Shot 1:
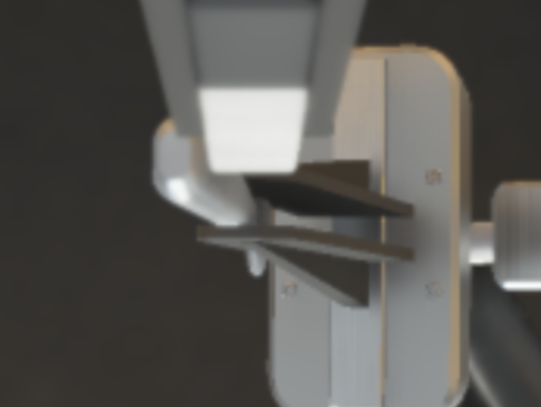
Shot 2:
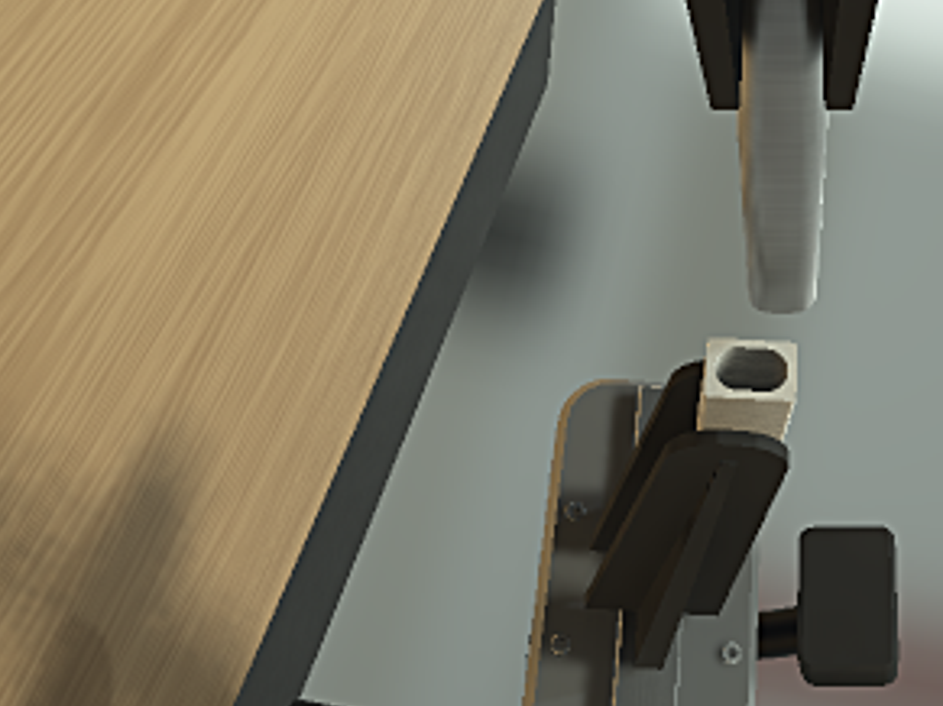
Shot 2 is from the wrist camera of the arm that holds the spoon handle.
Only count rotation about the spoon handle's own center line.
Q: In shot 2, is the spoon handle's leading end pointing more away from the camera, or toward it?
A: away
